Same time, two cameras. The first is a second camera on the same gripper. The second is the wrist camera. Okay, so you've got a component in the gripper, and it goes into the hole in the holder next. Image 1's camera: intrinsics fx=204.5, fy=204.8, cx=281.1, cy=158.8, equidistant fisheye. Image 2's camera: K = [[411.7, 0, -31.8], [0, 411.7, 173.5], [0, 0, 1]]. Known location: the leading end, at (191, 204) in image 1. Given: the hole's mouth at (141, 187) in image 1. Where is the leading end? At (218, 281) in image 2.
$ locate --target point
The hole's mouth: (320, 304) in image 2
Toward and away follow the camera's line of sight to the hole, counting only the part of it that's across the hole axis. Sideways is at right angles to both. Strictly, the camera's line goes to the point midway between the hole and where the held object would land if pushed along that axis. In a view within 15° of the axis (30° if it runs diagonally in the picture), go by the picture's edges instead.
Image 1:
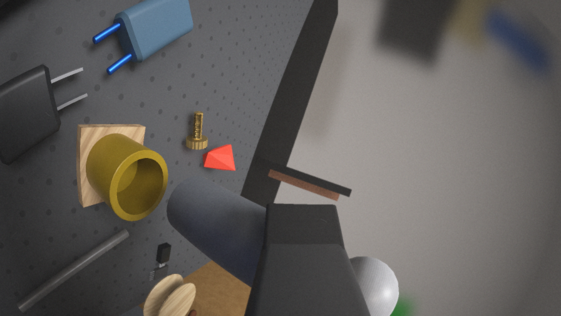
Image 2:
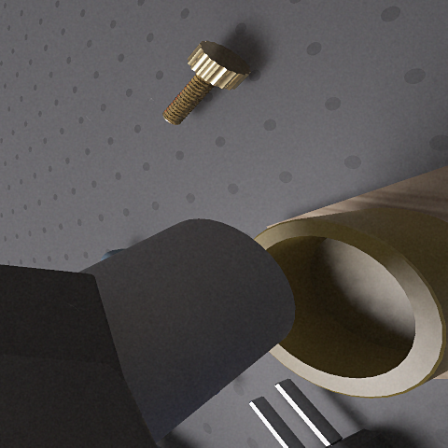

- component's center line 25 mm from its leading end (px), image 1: (230, 229)
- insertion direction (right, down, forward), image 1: [-0.92, -0.32, 0.24]
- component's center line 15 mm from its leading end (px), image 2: (171, 311)
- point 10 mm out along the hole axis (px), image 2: (294, 312)
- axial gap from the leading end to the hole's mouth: 26.9 mm
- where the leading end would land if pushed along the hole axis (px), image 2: (295, 264)
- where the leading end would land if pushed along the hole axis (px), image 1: (155, 182)

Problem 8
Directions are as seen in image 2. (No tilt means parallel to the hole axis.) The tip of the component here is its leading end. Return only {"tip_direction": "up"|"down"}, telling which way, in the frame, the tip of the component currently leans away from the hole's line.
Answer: {"tip_direction": "up"}

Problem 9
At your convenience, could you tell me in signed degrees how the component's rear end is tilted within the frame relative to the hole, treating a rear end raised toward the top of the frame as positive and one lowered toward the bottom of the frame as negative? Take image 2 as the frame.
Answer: -13°

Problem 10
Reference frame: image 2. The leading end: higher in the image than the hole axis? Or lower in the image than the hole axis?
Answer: higher

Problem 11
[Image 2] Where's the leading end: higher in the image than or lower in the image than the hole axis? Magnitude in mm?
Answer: 9.2 mm higher

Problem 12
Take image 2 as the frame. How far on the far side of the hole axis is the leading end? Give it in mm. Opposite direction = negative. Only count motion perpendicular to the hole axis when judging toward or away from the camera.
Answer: 0.5

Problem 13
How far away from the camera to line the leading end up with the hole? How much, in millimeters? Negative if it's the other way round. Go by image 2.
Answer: -0.5
